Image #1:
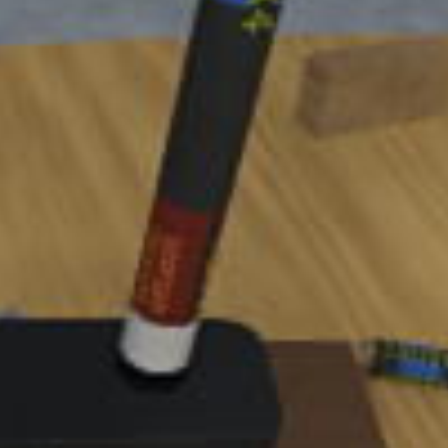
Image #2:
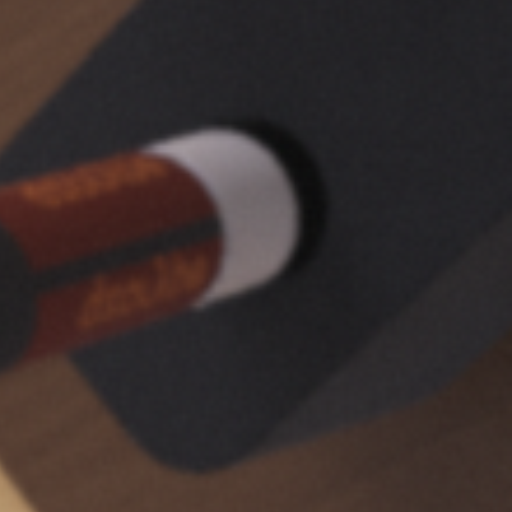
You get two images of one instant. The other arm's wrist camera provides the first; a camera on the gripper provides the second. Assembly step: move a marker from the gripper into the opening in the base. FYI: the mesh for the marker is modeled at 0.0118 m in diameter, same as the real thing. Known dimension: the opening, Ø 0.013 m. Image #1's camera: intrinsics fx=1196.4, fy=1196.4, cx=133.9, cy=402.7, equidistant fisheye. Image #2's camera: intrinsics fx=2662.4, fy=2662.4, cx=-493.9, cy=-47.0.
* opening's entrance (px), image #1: (152,367)
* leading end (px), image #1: (153,353)
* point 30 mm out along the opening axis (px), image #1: (171,226)
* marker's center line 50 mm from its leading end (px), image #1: (216,98)
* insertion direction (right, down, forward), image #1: [-0.09, 0.72, 0.69]
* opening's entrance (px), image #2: (247,201)
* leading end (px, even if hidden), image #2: (232,207)
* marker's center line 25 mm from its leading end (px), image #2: (36,268)
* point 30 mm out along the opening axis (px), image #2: (32,244)
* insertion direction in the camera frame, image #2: [0.69, -0.03, 0.72]
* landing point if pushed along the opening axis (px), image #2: (251,203)
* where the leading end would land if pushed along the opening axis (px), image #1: (152,366)
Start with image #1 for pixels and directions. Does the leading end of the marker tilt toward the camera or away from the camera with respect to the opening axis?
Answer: toward
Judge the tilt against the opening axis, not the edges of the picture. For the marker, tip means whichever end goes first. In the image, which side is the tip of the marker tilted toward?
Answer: Left
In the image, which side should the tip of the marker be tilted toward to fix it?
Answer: Right
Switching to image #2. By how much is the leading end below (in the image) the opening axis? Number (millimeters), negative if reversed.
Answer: 0.2
